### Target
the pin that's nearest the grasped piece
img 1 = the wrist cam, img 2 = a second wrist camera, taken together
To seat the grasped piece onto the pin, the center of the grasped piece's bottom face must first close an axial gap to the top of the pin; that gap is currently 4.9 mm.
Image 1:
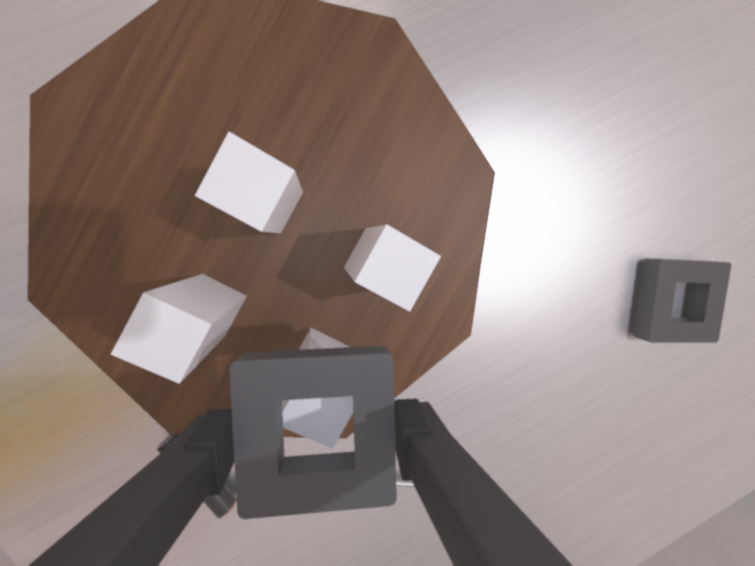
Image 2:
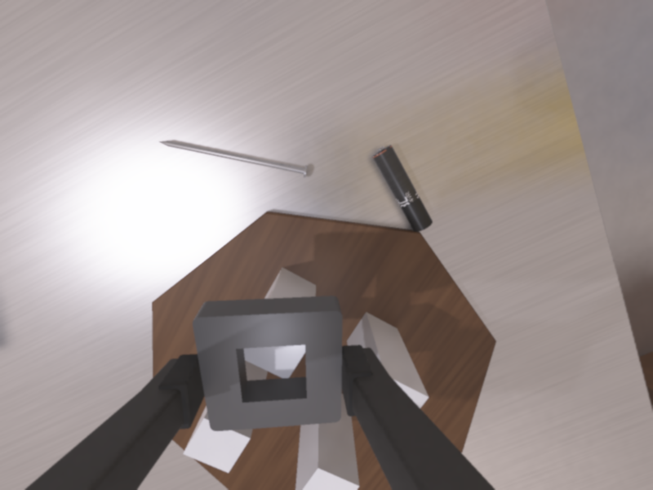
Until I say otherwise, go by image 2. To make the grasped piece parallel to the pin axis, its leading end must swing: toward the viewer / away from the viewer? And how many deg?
3.1° away
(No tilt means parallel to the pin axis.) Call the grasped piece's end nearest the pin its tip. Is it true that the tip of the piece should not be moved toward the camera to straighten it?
Yes
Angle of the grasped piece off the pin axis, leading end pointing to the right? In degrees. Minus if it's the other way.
-4.8
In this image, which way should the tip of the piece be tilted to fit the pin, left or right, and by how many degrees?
Right, 4.8 degrees
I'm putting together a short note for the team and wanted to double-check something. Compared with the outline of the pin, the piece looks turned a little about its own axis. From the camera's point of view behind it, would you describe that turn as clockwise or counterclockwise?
Counterclockwise
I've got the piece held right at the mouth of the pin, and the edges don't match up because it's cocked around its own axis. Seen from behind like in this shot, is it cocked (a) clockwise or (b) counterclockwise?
b
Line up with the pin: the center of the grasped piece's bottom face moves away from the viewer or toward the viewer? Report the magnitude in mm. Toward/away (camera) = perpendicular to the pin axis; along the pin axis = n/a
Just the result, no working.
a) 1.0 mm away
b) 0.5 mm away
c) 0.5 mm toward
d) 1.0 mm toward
a
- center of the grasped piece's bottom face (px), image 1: (318, 420)
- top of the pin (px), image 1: (319, 409)
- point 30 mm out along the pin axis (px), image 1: (319, 469)
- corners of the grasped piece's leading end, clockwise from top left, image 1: (239, 352), (388, 344), (392, 484), (247, 496)
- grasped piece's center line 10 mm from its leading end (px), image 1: (315, 435)
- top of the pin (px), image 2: (276, 348)
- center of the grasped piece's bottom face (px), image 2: (275, 354)
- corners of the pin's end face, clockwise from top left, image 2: (264, 314), (313, 339), (287, 380), (239, 357)
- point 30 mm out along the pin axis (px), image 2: (260, 411)
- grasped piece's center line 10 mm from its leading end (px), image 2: (272, 374)
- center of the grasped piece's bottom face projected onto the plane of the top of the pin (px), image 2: (277, 346)
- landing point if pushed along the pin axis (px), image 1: (318, 412)
